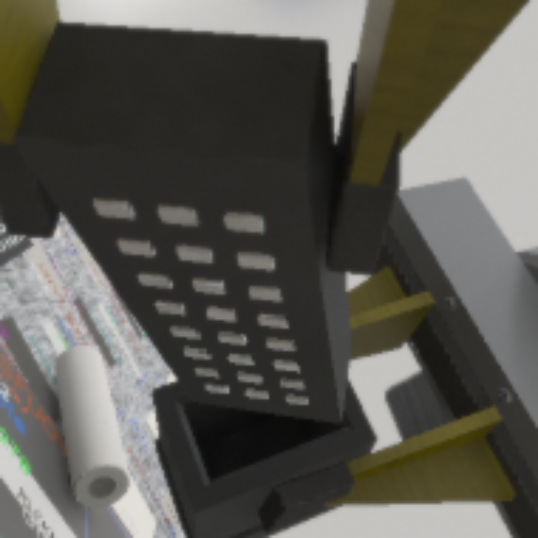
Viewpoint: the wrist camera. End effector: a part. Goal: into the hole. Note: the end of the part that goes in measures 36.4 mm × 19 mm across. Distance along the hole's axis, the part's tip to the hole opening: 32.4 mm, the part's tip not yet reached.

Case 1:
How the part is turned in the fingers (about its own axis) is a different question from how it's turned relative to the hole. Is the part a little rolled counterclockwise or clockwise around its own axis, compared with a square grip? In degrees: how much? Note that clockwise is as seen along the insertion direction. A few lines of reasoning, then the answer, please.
Across its tip, its midline runs from (203, 365) to (344, 384)
Square in the fingers, that would run from (202, 369) to (345, 379)
So it's rolled about 4° clockwise
=> Clockwise, 4°

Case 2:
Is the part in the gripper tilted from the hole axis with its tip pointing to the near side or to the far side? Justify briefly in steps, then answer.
Tip at (273, 374)
50 mm back along its center line: (244, 295)
If it were straight, that would be at (287, 273)
The difference has a component of 25.5 px to the near side
At about 4.53 px/mm, that's 25.5 / 4.53 = 5.6 mm
Its tail end leans asin(5.6 / 50) = 6° that way, so its tip points to the far side
=> Far side

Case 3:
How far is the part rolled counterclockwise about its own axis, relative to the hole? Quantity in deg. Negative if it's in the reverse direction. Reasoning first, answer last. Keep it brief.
Across its tip, its midline runs from (203, 365) to (344, 384)
Matched to the hole, that would run from (205, 404) to (338, 345)
So it's rolled about 33° clockwise
=> -33

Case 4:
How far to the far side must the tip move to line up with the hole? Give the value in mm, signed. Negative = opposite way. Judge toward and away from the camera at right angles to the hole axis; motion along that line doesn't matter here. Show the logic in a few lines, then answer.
Tip at (273, 374), hole at (263, 414)
Gap along the axis ≈ 32.4 mm
Pushed straight in, it lands at (266, 421)
Its miss has a component of 6.8 px to the near side
Scale that way ≈ 3.5 px/mm
Offset = 6.8 / 3.5 = 1.9 mm
=> 1.9

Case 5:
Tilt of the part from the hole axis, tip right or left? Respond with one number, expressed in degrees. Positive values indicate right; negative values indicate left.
9

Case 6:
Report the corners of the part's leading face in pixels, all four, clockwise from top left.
(210, 330), (349, 349), (339, 422), (195, 400)

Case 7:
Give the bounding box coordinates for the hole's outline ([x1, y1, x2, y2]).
[181, 354, 345, 479]

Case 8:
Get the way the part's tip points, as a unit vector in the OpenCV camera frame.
[0.10, 0.49, 0.87]
